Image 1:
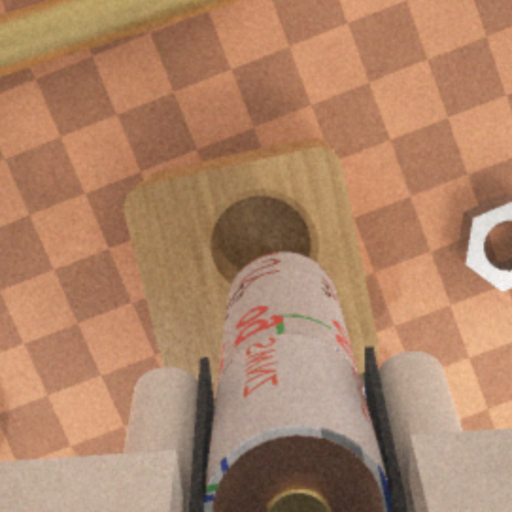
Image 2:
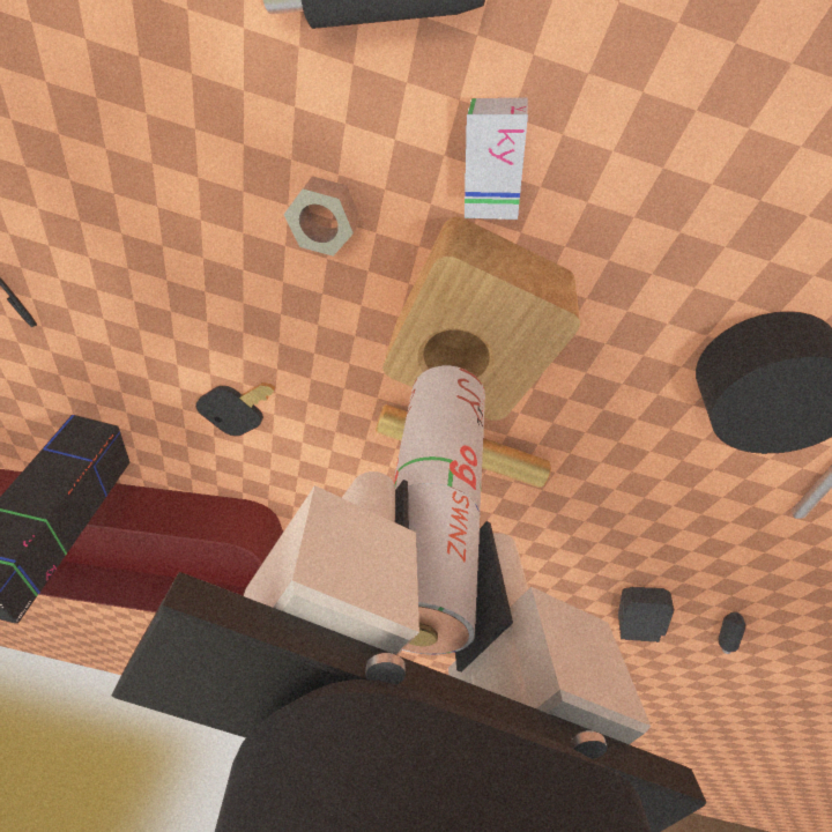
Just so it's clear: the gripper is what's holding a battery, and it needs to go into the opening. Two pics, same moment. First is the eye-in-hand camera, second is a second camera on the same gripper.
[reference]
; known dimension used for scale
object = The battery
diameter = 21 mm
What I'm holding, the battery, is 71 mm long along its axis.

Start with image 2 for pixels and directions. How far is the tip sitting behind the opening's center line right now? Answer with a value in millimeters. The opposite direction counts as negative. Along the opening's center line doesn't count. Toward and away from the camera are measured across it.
-7.3

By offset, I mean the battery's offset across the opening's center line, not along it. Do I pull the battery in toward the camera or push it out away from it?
Push it out away from the camera, 7.3 mm.

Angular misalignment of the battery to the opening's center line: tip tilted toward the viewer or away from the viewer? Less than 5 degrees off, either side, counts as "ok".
ok

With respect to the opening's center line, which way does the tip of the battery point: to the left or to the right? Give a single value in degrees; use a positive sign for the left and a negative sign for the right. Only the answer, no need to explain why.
1
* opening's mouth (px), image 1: [260, 246]
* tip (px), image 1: [282, 304]
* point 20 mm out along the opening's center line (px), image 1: [259, 268]
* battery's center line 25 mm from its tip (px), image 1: [286, 355]
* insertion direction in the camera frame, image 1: [0.00, -0.18, 0.98]
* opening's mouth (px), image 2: [455, 360]
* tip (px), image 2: [448, 394]
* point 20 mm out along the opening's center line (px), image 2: [449, 401]
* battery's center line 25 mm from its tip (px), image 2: [440, 457]
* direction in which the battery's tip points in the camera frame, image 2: [0.13, -0.67, 0.73]
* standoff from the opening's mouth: 24.6 mm
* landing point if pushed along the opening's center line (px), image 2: [456, 342]
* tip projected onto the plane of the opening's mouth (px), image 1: [280, 273]

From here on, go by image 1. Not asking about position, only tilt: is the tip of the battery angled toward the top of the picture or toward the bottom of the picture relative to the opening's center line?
up

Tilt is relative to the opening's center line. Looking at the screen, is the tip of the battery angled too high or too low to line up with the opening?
Too high

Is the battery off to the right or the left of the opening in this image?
The right

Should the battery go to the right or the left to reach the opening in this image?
The left
